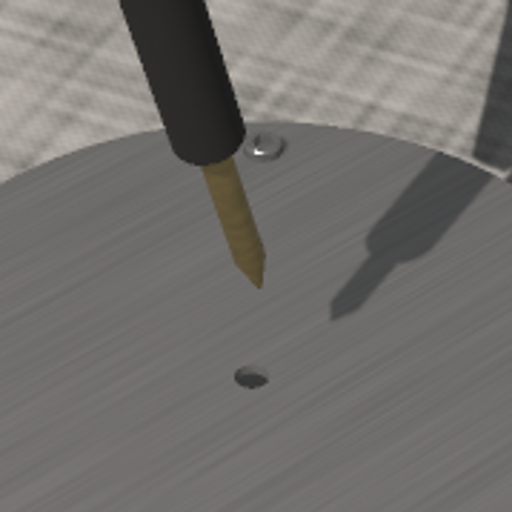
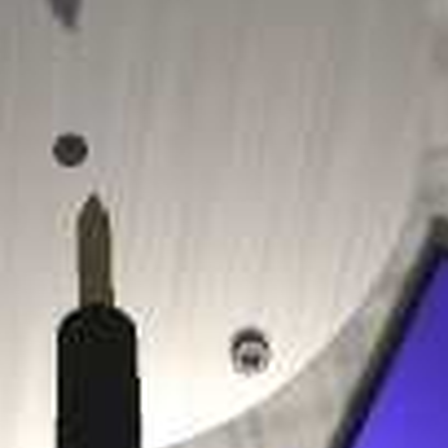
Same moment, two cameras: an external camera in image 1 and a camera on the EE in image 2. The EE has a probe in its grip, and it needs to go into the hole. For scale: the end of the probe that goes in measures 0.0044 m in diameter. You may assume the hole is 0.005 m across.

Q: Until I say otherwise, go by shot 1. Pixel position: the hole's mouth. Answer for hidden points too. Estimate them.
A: (251, 376)
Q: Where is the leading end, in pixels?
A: (259, 286)
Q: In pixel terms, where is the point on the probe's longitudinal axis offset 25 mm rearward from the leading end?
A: (218, 167)
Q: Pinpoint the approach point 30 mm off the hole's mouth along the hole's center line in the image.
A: (244, 207)
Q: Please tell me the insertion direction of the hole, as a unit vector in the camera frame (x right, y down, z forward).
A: [-0.04, 0.67, 0.74]
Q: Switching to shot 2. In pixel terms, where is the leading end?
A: (93, 194)
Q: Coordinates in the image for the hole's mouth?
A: (70, 150)
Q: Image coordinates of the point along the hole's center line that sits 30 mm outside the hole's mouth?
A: (67, 210)
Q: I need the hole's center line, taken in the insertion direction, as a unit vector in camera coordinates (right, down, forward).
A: [0.00, -0.49, 0.87]
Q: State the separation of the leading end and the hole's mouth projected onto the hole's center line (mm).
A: 18.8
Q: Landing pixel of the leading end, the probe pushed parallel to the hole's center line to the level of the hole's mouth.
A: (93, 157)
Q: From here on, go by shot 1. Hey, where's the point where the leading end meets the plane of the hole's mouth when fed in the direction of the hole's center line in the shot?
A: (263, 390)
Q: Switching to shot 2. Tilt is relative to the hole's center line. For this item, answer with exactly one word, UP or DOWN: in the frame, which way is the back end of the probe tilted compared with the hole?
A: DOWN
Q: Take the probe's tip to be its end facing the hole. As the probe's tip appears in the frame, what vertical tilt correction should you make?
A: Tip tilted down
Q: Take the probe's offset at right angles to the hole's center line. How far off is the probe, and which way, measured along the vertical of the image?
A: 1.1 mm toward the bottom
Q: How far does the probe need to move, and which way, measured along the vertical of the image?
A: 1.1 mm toward the top
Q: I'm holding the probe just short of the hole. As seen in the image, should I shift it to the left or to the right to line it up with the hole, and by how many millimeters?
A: To the left, 3.3 mm
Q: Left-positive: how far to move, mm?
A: 3.3 mm
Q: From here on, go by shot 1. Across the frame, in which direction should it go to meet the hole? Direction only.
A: left
